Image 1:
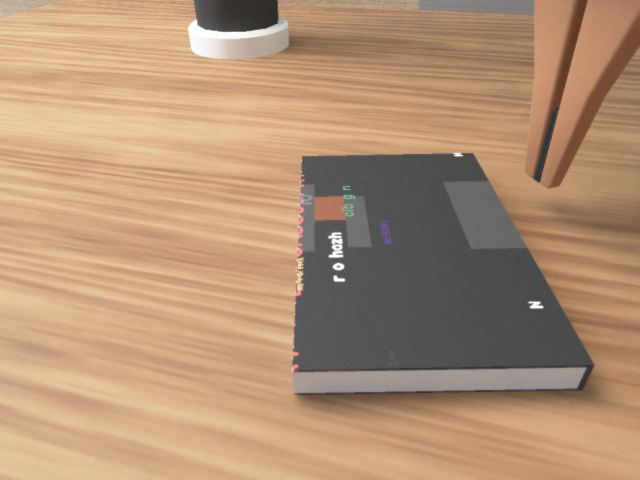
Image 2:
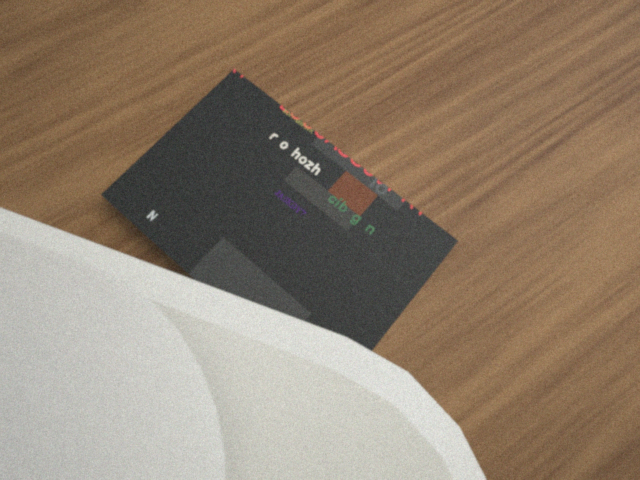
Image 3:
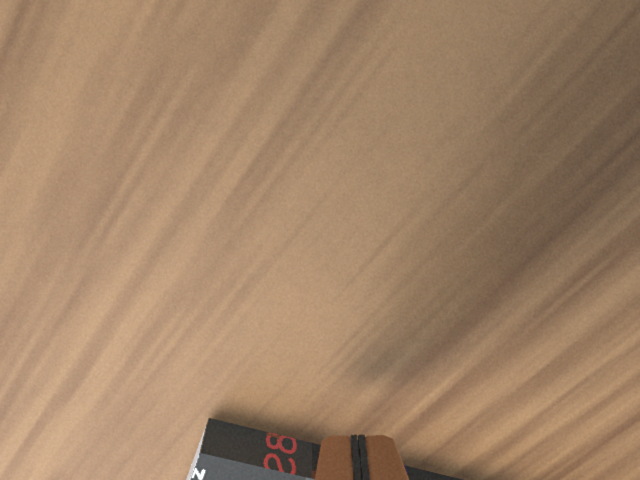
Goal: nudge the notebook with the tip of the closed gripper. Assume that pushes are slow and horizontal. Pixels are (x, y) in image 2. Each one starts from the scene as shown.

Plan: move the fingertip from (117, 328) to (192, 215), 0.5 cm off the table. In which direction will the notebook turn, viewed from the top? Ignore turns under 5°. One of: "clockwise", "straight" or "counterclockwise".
clockwise

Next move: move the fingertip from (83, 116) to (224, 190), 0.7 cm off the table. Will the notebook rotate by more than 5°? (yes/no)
no

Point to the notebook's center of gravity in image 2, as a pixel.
(278, 221)

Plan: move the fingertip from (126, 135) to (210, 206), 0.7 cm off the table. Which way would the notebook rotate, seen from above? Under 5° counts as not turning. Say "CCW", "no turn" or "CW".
CCW

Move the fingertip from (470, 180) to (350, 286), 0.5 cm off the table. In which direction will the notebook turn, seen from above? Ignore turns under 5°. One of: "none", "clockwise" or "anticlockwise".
clockwise

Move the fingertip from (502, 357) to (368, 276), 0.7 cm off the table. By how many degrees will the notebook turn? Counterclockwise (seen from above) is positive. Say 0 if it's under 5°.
0
